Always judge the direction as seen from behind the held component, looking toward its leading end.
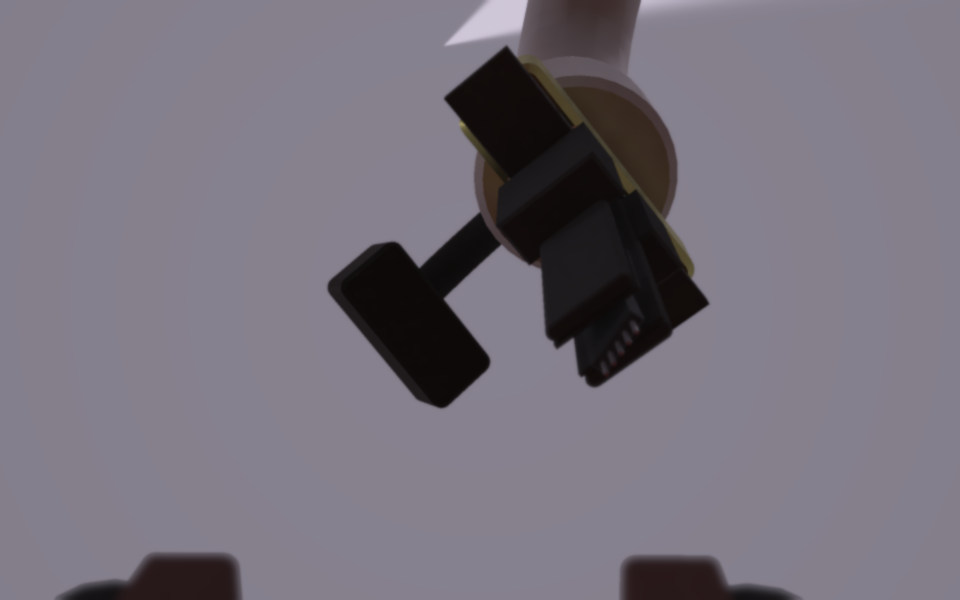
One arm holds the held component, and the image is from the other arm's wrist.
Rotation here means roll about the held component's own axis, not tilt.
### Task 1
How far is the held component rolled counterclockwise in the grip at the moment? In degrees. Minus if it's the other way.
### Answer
-18.3

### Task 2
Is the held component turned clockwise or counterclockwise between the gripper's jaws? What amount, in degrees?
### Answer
clockwise, 18.3°

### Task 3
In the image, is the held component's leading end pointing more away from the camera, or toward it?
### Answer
toward
